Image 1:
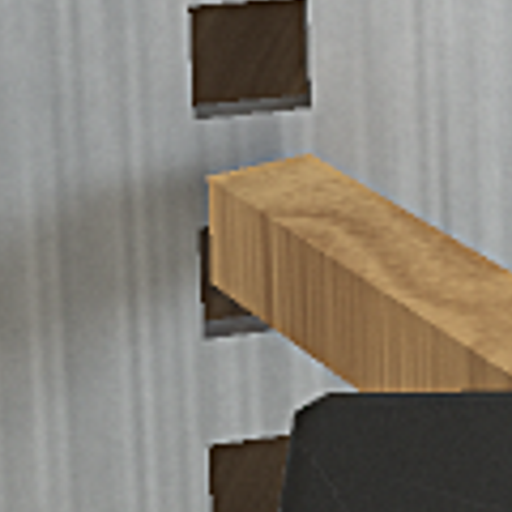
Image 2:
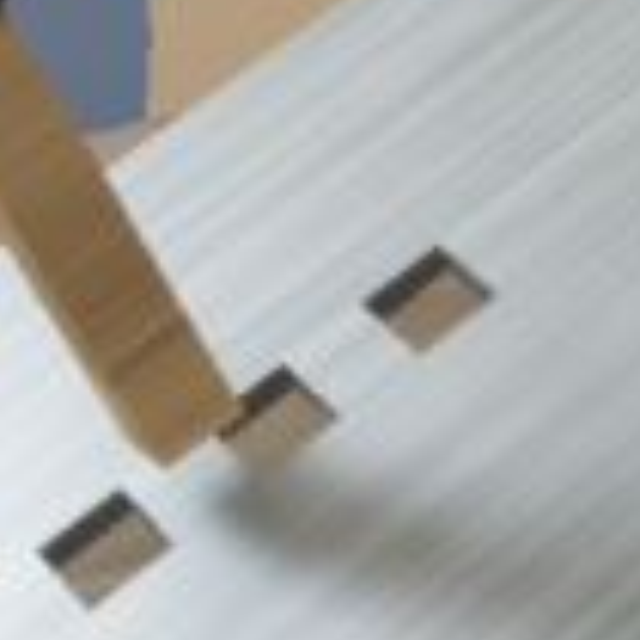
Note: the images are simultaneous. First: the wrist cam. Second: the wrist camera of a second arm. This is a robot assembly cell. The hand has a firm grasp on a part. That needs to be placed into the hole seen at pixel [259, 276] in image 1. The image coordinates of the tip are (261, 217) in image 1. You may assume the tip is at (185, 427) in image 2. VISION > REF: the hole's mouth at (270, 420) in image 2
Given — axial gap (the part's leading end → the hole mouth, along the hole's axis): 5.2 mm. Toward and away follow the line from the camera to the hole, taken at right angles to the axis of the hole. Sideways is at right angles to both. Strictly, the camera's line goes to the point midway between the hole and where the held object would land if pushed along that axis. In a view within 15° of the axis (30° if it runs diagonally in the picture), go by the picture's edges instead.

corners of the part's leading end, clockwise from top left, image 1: (207, 176), (309, 153), (313, 257), (212, 283)
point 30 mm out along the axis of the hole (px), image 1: (306, 468)
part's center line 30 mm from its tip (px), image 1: (497, 372)
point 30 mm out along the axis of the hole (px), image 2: (138, 142)
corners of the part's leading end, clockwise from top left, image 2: (126, 441), (205, 383), (245, 412), (164, 472)
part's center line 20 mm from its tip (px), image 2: (48, 202)
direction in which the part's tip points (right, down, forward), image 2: [0.39, 0.79, 0.47]
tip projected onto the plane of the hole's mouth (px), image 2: (207, 470)
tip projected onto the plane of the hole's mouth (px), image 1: (254, 192)
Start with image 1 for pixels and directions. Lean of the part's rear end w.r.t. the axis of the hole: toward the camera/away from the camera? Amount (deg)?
away, 4.9 degrees
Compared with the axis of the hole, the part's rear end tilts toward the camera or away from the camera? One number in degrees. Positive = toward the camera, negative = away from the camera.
-4.9
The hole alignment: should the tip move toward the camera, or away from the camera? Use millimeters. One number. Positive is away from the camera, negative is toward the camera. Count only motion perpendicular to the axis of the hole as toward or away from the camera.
5.7
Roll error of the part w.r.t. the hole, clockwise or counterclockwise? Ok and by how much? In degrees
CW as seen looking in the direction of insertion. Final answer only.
0.0 degrees
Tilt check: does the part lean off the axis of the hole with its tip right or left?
left
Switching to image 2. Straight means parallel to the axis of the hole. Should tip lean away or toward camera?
away
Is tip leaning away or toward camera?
toward
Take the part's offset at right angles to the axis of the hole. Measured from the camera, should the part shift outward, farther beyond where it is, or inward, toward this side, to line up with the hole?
Outward
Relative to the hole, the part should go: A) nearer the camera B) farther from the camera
B
